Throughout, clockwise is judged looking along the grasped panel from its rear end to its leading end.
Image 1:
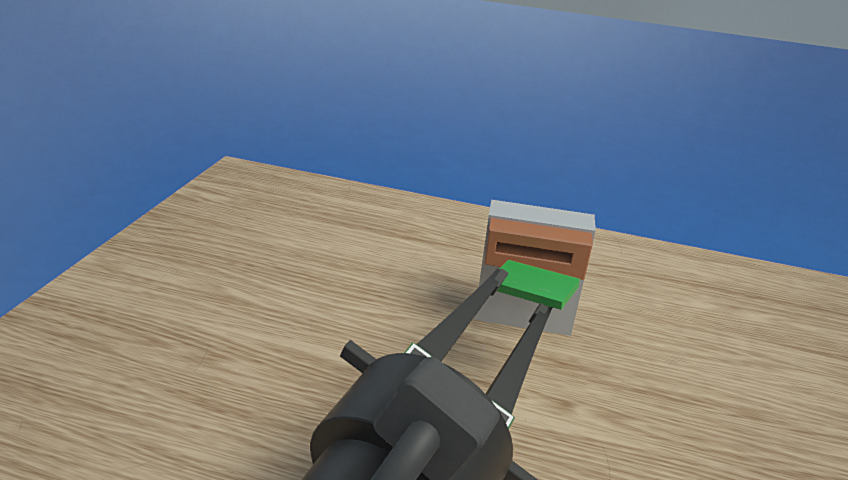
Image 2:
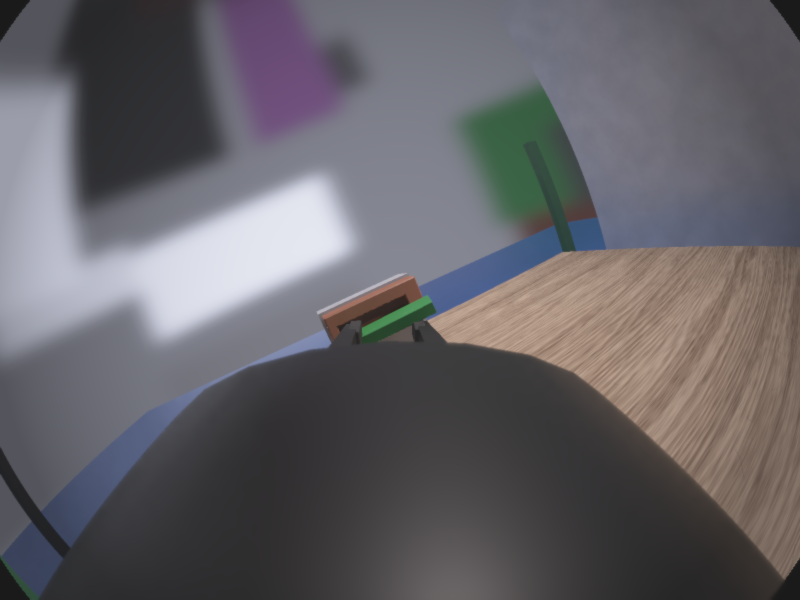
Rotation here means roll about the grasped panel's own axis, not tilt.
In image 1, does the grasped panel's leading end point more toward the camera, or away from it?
away
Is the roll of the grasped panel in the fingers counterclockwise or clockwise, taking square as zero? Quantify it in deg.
25° counterclockwise
